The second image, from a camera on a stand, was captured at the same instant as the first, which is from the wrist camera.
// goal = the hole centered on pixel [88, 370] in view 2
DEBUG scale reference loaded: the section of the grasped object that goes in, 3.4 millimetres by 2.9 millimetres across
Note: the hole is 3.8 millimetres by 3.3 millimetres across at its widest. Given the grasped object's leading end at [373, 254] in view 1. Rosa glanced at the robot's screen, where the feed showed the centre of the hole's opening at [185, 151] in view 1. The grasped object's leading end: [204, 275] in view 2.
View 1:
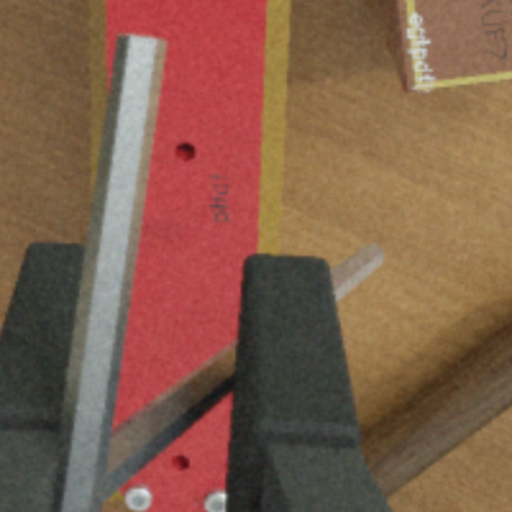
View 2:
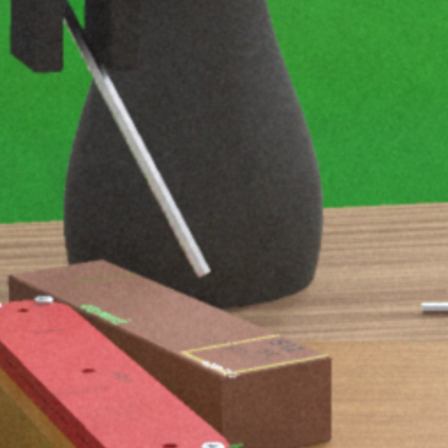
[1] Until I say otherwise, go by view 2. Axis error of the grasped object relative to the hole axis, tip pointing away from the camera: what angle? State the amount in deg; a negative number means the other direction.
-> -14

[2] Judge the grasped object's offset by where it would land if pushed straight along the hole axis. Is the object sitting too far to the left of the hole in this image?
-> No

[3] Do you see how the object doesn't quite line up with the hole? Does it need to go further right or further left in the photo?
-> It needs to go further left.

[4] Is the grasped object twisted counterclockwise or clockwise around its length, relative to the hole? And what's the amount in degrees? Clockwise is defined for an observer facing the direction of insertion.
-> Hard to tell from this view: probably between 15 degrees clockwise and 18 degrees counterclockwise. I'd look again from closer, or from another side.

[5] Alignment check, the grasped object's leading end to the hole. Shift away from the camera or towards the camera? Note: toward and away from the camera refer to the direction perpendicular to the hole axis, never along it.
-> Towards
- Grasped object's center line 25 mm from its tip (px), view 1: [325, 292]
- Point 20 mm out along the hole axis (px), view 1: [175, 217]
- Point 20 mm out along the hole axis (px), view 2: [85, 289]
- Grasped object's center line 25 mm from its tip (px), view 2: [155, 181]
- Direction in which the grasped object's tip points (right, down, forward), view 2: [0.47, 0.88, 0.06]
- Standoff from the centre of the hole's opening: 21.3 mm
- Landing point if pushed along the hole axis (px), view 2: [205, 361]
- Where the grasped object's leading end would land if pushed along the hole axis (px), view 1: [357, 179]

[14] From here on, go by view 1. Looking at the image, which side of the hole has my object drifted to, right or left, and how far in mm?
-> Right, 28.1 mm

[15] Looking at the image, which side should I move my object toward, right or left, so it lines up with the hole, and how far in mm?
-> Left, 28.1 mm
